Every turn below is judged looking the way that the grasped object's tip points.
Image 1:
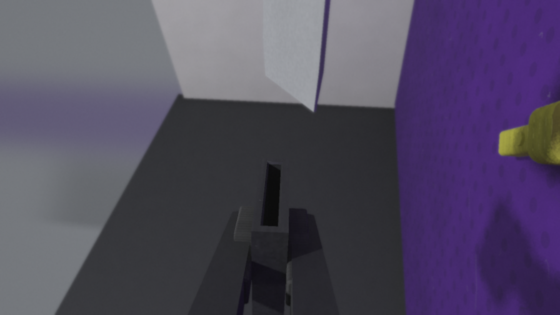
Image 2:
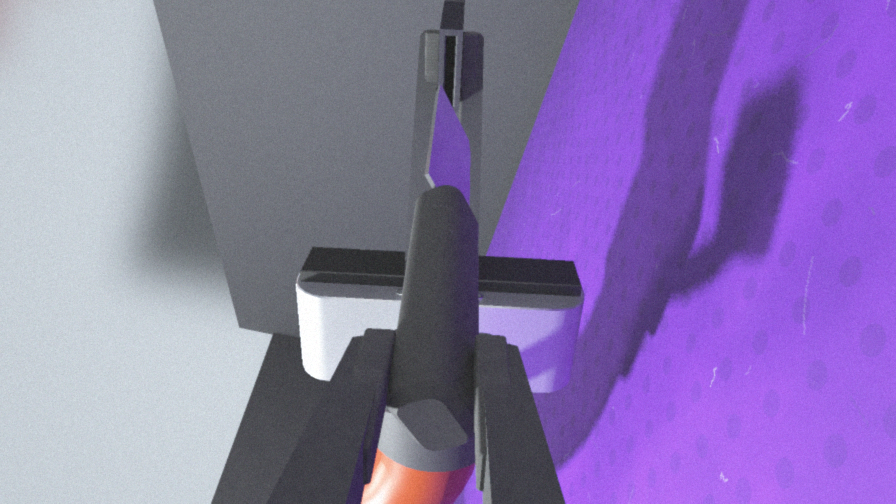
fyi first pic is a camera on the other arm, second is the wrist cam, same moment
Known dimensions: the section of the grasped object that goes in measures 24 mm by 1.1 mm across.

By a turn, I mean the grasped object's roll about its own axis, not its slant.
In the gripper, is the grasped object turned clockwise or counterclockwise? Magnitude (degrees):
counterclockwise, 27.9°
